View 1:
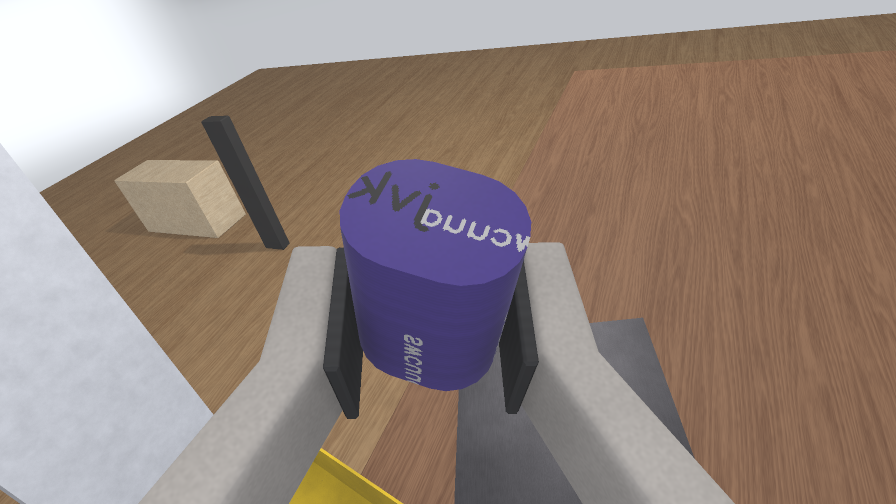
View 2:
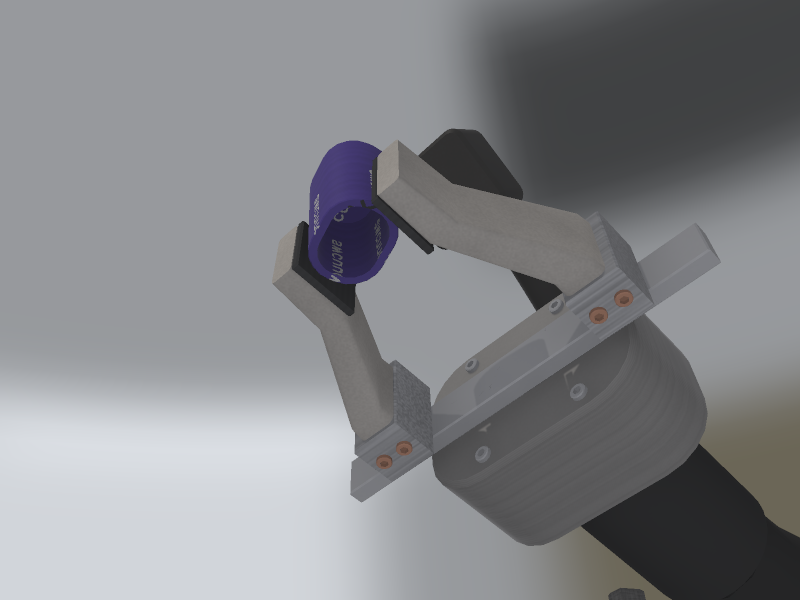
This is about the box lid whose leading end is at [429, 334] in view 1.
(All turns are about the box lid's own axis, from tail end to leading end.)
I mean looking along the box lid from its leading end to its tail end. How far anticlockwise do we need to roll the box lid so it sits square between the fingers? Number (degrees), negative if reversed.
-20
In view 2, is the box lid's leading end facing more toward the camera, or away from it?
Toward
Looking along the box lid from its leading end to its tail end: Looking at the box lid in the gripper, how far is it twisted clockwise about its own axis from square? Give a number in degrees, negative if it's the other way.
-20
